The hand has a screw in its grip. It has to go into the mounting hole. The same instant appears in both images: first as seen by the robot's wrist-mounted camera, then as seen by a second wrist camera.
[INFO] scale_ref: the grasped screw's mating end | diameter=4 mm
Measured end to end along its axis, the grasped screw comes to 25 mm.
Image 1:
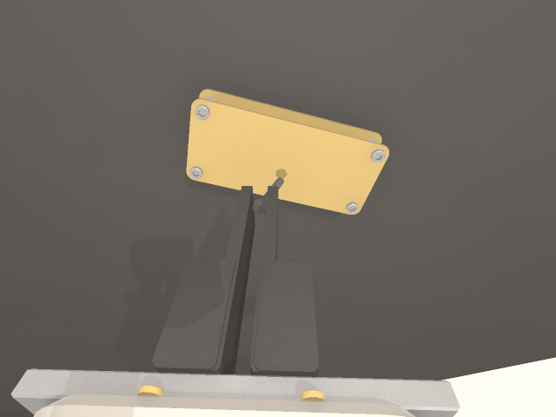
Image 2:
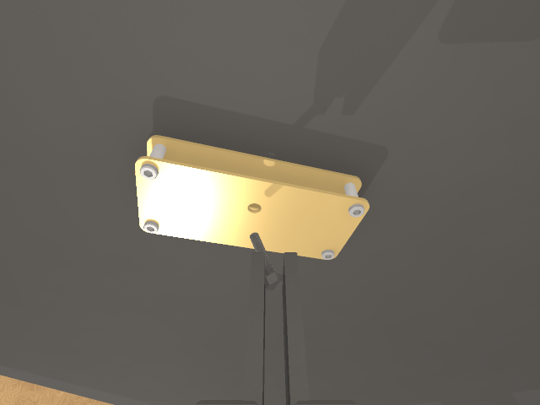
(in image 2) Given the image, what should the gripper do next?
Swing the screw's rear end 20 degrees left, pivoting on its tip. Move the screw 3.5 mm to the near side. Then push it straight in.
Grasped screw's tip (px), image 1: (280, 180)
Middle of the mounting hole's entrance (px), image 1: (281, 173)
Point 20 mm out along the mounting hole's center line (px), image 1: (280, 195)
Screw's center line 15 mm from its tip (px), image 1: (268, 196)
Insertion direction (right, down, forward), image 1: [0.03, -0.60, 0.80]
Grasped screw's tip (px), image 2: (253, 235)
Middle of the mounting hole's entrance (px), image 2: (254, 208)
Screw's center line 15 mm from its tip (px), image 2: (266, 263)
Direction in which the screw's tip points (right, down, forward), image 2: [-0.35, -0.65, 0.68]
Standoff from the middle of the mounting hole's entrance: 12.4 mm
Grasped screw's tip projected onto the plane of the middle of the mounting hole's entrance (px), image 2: (255, 213)
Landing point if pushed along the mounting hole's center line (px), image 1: (281, 168)

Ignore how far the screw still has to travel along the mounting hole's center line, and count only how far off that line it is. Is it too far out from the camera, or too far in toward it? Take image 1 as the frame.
Too far in toward the camera, 3.5 mm.

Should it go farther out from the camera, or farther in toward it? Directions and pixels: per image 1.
Farther out from the camera, 3.5 mm.
